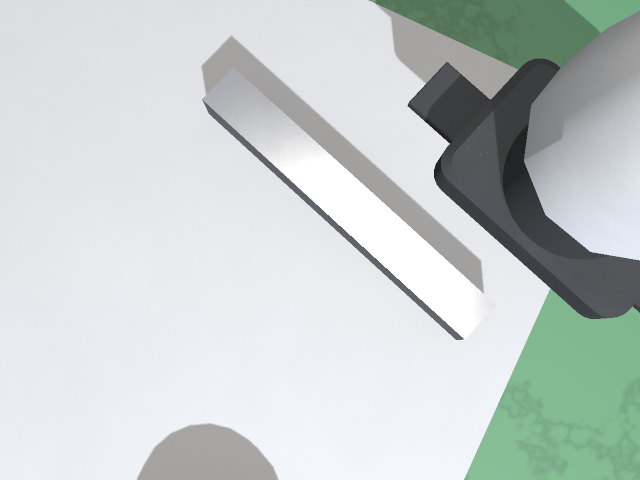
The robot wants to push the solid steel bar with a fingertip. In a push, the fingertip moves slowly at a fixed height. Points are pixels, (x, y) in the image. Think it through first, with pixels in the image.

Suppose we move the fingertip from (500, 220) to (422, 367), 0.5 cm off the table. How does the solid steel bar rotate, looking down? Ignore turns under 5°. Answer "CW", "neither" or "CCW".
Center of mass: (345, 205)
Looking along the push, its line passes 6.7 cm left of the center of mass.
Pushing on the left turns it clockwise.
Answer: CW
